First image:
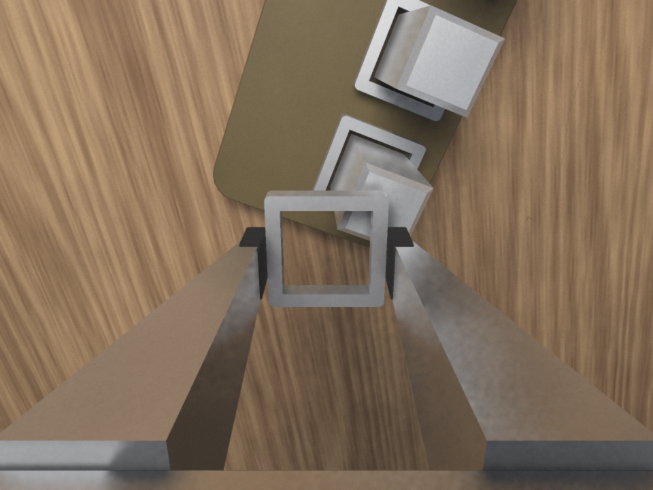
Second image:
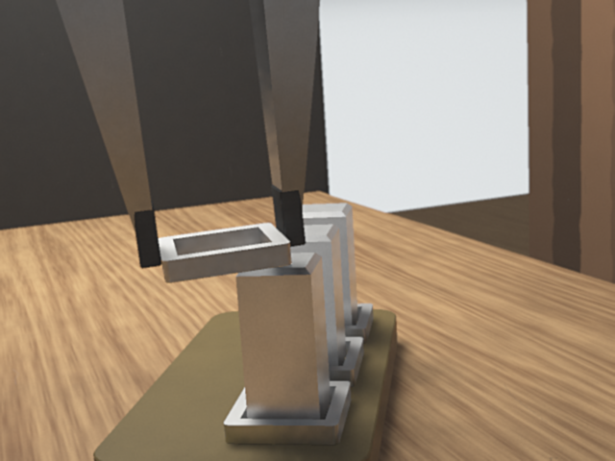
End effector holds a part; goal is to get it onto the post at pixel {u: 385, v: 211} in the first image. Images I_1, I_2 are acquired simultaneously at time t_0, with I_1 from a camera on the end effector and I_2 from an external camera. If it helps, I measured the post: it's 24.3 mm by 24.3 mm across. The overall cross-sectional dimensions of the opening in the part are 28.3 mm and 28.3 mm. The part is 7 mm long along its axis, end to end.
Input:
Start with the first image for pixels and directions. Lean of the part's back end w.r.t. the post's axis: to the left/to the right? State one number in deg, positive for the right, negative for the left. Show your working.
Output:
Leading end at [326, 246]
10 mm back along its center line: [326, 258]
If it were straight, that would be at [327, 258]
The difference has a component of 1.1 px to the left
At about 3.24 px/mm, that's 1.1 / 3.24 = 0.3 mm
Its back end leans asin(0.3 / 10) = 2° that way, so its leading end points to the right
Final answer: -2
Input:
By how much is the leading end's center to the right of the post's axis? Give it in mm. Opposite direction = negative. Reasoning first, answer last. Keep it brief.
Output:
Leading end at [326, 246], post at [385, 211]
Gap along the axis ≈ 4.1 mm
Pushed straight on, it lands at [326, 241]
Its miss has a component of 65.7 px to the left
Scale that way ≈ 3.03 px/mm
Offset = 65.7 / 3.03 = 21.7 mm
Final answer: -21.7
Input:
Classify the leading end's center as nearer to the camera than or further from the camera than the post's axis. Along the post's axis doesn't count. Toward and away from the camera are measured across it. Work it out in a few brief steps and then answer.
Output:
The first image: leading end at [326, 246], post at [385, 211]
The second image: leading end at [223, 261], post at [279, 260]
Let g be the gap along the axis, d the offset away from the first image's camera, and s the offset to the right in the first image
s ≈ -21.6 mm
In the first image it looks 2.0 mm out along the axis: 0.35 g + 0.92 d + 0.18 s = 2.0
In the second image it looks 0.9 mm out along the axis: 0.97 g - 0.21 d + 0.1 s = 0.9
Solving: g = 4.2 mm, d = 4.8 mm
Final answer: Further
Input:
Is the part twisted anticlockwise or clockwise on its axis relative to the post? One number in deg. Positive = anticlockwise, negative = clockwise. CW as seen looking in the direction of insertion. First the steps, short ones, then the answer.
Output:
Across its leading end, its midline runs from [268, 246] to [384, 246]
Matched to the post, that would run from [271, 226] to [379, 265]
So it's rolled about 21° anticlockwise
Final answer: +21
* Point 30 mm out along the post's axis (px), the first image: [402, 246]
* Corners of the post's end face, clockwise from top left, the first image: [369, 171], [426, 193], [401, 247], [345, 228]
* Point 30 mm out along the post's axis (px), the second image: [273, 169]
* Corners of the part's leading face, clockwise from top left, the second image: [160, 258], [272, 242], [293, 265], [165, 284]
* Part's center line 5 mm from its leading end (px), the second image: [221, 245]
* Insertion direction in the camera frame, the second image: [0.06, 0.98, 0.20]
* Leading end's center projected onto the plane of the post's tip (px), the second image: [224, 274]
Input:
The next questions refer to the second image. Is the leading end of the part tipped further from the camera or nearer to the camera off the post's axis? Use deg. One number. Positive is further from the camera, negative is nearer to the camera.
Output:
0
